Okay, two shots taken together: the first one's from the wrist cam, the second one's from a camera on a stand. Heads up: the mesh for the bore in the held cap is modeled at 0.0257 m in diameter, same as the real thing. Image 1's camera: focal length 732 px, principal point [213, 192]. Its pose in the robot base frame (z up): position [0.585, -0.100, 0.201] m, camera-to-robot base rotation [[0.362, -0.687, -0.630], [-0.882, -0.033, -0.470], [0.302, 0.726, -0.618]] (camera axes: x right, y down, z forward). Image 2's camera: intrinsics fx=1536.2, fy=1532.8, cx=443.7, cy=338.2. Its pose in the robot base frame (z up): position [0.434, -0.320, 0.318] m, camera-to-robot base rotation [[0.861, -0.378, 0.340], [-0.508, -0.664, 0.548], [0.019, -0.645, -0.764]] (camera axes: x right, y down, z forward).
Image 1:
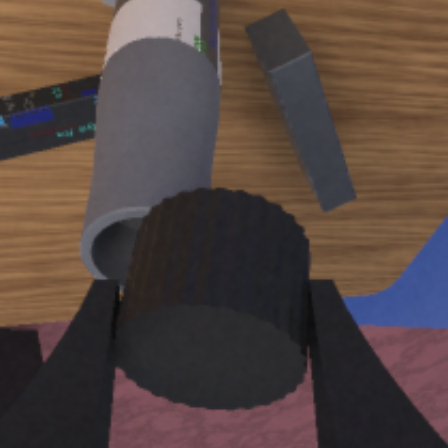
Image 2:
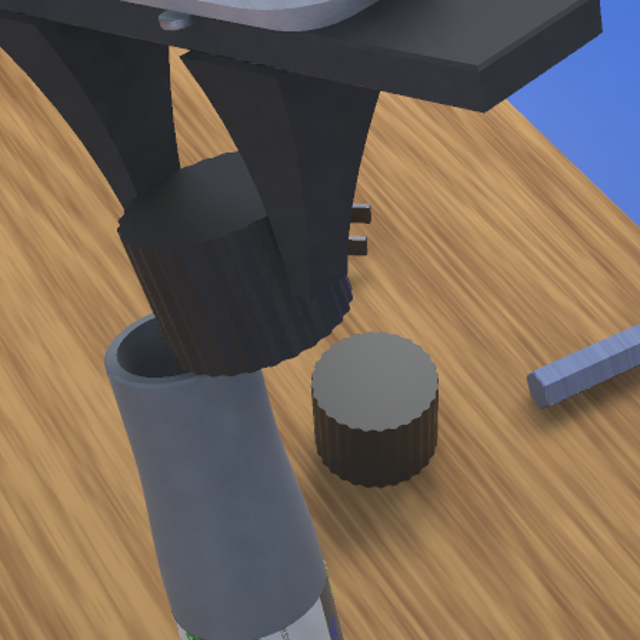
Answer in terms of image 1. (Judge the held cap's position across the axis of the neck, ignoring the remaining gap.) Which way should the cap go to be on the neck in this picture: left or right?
left

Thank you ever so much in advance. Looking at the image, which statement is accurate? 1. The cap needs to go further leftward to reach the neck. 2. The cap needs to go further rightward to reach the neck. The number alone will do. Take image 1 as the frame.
1

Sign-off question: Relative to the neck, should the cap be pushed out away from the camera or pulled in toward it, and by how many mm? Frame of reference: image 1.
Out away from the camera, 7.9 mm

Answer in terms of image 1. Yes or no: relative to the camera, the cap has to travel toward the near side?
No

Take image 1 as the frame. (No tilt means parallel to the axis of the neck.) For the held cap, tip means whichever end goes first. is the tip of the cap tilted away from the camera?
no

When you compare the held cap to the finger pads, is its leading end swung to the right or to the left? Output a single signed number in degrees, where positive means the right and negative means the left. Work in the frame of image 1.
6

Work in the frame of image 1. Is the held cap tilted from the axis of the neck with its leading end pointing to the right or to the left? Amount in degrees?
Right, 6°
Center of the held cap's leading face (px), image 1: [223, 247]
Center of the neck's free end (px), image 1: [144, 255]
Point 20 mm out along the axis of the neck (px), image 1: [136, 341]
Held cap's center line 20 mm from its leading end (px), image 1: [210, 342]
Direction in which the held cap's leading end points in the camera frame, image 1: [0.11, -0.72, 0.69]
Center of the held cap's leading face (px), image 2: [261, 320]
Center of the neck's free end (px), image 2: [176, 342]
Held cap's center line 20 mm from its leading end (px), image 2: [220, 216]
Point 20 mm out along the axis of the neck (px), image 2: [147, 240]
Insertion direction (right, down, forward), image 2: [0.15, 0.83, 0.55]
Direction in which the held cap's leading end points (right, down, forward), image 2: [0.27, 0.82, 0.51]
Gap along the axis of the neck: 4.6 mm
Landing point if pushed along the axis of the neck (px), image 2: [267, 343]
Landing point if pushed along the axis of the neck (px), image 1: [222, 229]

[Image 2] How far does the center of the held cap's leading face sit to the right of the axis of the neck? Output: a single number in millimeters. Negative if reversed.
14.5

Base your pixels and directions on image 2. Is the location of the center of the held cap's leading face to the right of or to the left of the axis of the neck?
Right
